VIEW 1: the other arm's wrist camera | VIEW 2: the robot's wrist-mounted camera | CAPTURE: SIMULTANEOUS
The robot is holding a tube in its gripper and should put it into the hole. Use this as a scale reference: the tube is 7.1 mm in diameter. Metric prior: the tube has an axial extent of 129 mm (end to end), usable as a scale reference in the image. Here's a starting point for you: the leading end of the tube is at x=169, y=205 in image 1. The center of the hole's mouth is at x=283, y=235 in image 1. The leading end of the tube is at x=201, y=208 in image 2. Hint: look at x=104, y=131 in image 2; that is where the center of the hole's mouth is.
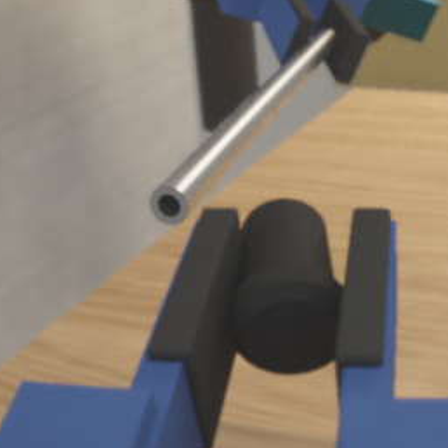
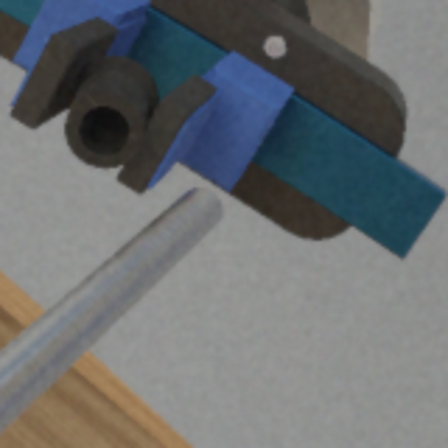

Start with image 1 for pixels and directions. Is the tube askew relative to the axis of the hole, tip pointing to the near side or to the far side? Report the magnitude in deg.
6.0 degrees to the near side
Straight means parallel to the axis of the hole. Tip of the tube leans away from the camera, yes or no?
No
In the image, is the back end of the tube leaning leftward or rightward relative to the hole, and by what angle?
Rightward, 16.9°
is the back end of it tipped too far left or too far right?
right
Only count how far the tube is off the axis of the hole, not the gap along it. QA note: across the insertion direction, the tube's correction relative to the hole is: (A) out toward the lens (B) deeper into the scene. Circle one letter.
A
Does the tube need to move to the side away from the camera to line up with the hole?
No
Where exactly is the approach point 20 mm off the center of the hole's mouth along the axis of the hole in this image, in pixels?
x=279, y=171
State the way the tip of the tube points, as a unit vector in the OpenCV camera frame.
[-0.10, 0.37, -0.93]
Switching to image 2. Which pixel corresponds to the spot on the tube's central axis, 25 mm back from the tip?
x=144, y=260
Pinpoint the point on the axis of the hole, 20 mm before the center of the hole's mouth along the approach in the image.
x=93, y=166
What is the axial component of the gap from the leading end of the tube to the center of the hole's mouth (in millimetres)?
12
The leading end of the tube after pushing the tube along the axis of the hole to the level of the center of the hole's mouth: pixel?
x=202, y=185
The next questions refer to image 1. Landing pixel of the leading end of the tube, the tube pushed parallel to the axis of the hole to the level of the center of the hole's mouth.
x=162, y=246
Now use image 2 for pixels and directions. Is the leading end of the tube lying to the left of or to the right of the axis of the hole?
right
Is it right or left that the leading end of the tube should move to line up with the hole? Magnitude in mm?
18 mm left
